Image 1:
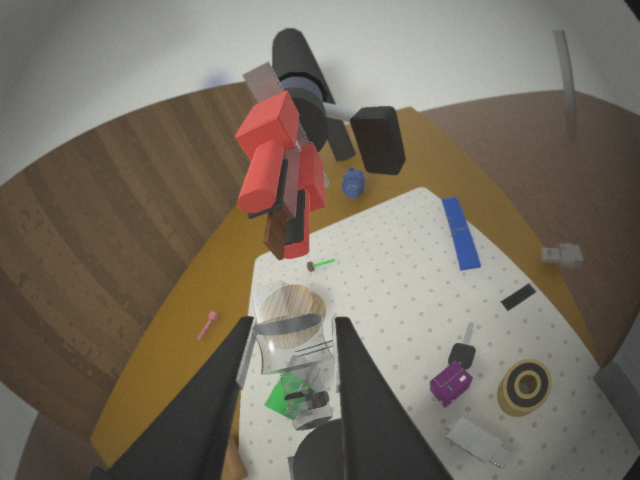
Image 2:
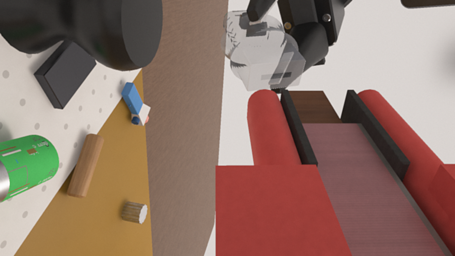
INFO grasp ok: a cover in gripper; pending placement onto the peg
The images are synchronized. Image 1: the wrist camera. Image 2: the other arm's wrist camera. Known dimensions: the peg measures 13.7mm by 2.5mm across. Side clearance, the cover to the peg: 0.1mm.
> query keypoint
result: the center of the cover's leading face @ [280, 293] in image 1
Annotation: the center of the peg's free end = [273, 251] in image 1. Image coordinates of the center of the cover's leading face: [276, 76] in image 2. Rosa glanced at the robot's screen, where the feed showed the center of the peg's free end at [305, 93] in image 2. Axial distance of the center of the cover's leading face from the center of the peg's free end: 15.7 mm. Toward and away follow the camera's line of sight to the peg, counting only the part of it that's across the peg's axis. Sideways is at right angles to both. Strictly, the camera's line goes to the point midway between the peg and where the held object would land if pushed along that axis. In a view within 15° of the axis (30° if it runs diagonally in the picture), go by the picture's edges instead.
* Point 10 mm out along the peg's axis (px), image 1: [271, 270]
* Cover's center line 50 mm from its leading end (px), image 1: [312, 413]
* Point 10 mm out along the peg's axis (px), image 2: [299, 82]
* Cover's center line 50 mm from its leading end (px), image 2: [242, 23]
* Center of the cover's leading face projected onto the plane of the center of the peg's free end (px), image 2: [282, 93]
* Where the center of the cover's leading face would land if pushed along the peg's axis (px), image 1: [283, 262]

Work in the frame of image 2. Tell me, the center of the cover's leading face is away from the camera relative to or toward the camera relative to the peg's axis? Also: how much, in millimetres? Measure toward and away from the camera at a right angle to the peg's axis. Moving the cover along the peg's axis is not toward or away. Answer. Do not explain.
Toward, 4.1 mm

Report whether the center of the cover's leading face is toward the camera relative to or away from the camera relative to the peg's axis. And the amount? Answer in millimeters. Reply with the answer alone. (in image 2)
Toward, 4.1 mm

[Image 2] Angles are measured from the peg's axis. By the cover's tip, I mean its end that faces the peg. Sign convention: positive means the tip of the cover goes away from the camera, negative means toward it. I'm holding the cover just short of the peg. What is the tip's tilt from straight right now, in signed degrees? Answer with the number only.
16

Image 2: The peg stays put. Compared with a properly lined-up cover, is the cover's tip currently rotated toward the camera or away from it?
The tip is rotated 16° away from the camera.

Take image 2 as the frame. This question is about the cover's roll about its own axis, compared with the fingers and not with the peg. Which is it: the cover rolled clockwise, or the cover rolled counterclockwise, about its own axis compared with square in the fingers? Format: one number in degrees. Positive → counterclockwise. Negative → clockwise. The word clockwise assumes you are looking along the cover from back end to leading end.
21

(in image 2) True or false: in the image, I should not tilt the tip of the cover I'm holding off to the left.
False

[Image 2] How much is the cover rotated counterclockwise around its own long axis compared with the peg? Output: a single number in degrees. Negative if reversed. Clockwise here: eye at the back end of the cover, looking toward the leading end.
1
